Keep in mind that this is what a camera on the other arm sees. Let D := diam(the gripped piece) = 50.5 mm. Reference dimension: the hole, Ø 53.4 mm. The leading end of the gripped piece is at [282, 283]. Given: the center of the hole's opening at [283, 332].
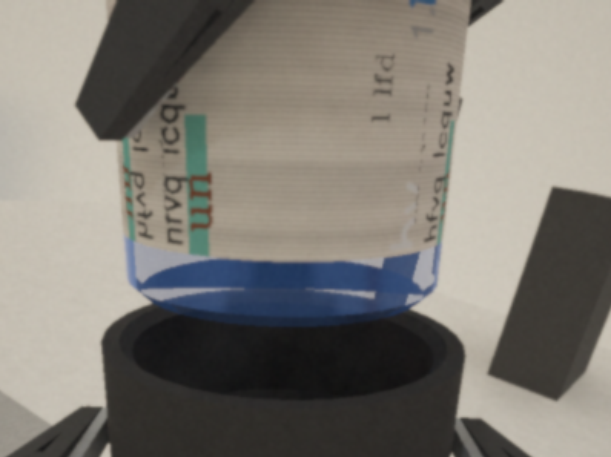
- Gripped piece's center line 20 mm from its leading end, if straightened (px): [285, 158]

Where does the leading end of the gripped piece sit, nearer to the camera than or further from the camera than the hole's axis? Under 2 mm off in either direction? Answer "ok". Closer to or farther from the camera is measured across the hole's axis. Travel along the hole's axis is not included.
Nearer

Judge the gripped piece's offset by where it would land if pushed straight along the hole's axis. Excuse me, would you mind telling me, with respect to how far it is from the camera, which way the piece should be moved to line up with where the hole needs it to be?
Farther from the camera
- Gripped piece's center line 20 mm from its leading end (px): [284, 158]
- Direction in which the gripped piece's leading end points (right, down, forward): [-0.02, 0.93, 0.37]
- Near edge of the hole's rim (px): [282, 393]

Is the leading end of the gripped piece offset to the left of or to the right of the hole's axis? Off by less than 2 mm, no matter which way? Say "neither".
neither
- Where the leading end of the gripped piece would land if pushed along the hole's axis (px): [280, 340]
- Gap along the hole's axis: 10.0 mm
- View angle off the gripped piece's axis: 75.9°
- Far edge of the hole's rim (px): [284, 294]
